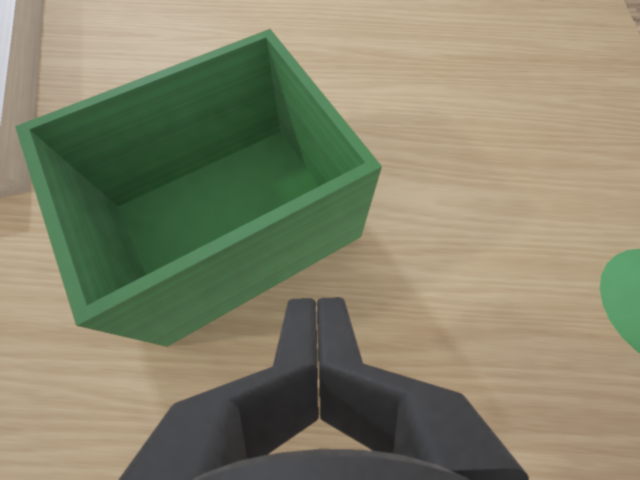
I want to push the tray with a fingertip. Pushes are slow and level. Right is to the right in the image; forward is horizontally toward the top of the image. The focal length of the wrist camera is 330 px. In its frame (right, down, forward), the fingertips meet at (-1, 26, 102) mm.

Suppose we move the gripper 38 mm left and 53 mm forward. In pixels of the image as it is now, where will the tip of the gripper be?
(215, 179)

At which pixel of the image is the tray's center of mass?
(221, 197)

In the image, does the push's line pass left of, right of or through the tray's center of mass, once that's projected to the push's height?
Through it

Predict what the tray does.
It slides along with almost no turn.

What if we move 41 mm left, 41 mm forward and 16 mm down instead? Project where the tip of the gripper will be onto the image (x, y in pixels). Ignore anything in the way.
(214, 227)

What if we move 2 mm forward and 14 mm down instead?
(317, 324)

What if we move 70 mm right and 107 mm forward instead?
(477, 75)
